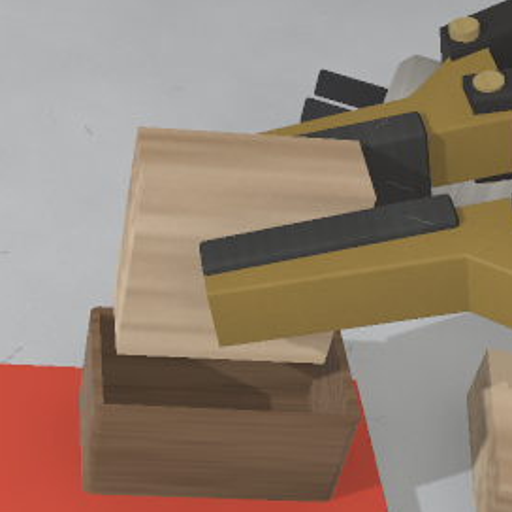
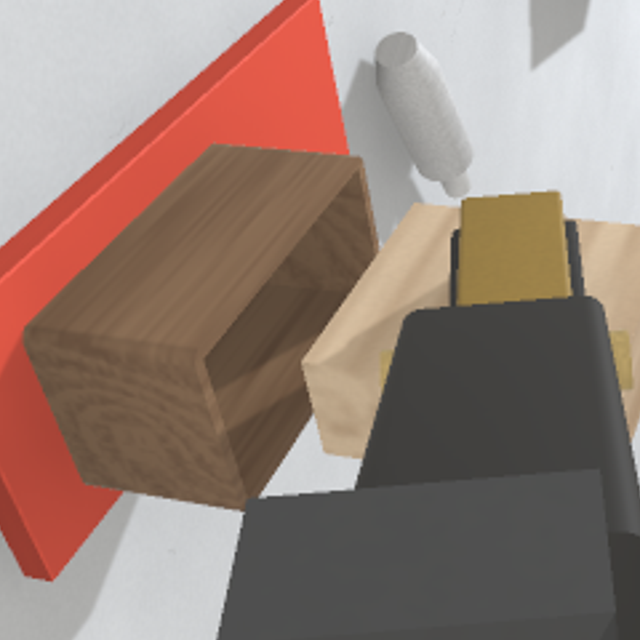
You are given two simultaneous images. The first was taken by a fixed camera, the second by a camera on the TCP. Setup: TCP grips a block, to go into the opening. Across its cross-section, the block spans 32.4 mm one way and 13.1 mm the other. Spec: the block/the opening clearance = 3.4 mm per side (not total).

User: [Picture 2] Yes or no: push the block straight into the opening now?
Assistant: Yes. It's lined up and straight, so slide it straight in.
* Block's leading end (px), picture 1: (216, 328)
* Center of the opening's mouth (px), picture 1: (222, 362)
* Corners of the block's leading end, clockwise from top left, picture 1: (113, 294), (310, 304), (324, 363), (116, 354)
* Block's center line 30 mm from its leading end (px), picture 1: (250, 179)
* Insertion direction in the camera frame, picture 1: [-0.11, 0.74, 0.67]
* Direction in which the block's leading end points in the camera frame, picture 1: [-0.11, 0.74, 0.67]
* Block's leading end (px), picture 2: (371, 321)
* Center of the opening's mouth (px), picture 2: (306, 323)
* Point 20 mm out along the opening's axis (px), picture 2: (464, 344)
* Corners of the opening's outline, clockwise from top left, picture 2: (358, 167), (383, 297), (247, 499), (203, 359)
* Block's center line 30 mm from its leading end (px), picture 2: (617, 352)
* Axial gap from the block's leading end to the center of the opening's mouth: 8 mm
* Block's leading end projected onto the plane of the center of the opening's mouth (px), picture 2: (314, 313)
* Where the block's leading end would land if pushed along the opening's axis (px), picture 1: (209, 361)
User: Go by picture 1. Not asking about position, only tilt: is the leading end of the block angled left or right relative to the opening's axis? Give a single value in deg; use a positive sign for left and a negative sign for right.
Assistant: 0
